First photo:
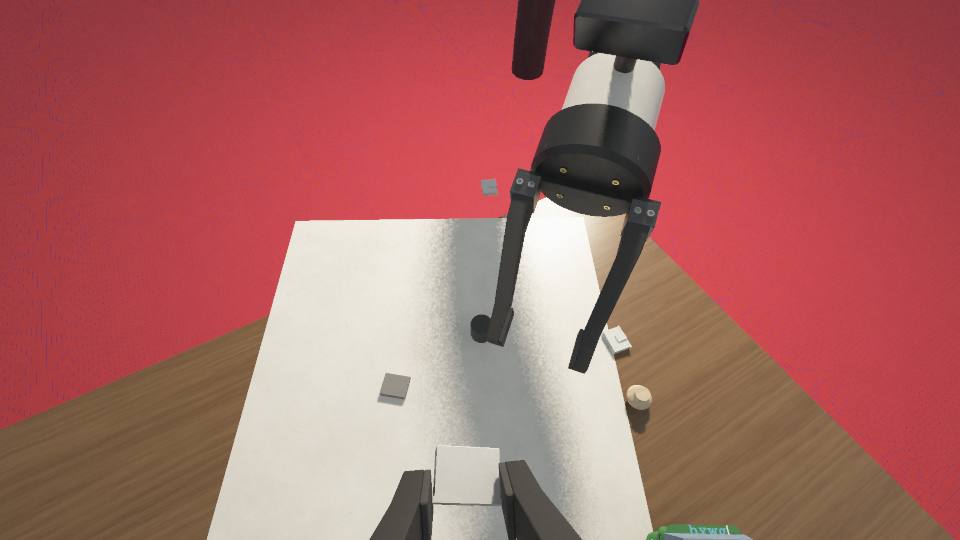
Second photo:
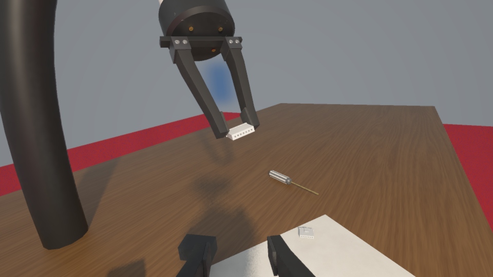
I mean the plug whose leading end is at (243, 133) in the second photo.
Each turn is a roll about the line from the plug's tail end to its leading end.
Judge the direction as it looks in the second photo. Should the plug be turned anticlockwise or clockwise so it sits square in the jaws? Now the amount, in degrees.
Clockwise, 11°
